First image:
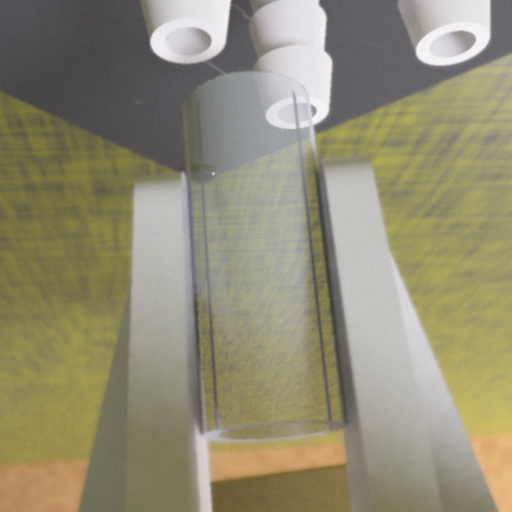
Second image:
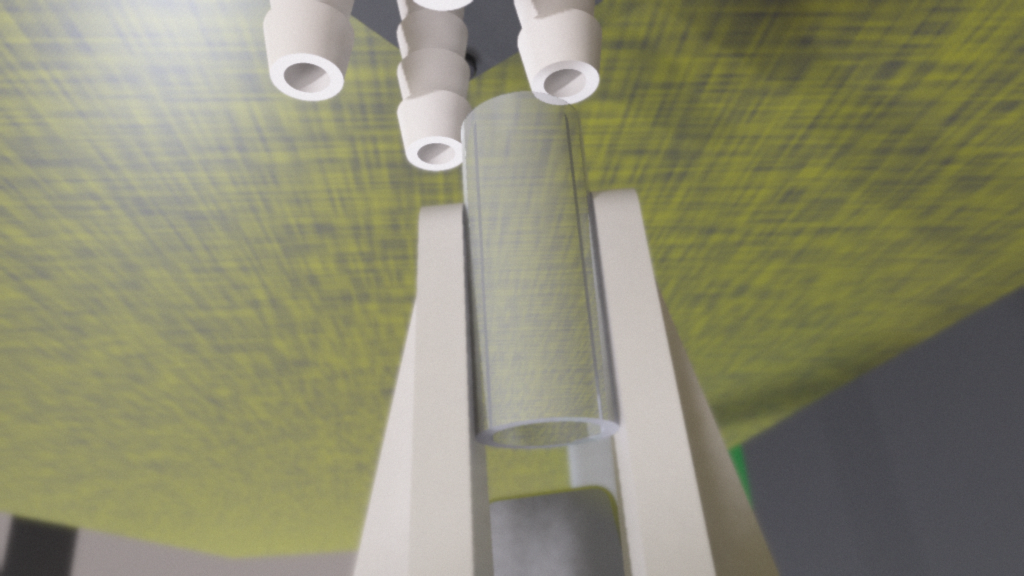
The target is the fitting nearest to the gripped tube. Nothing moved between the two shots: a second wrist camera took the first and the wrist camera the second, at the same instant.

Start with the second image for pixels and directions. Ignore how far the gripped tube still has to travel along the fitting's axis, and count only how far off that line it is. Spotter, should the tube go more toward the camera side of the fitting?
No
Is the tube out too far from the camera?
No
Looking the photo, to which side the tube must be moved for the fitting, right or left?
Right
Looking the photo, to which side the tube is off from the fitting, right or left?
Left
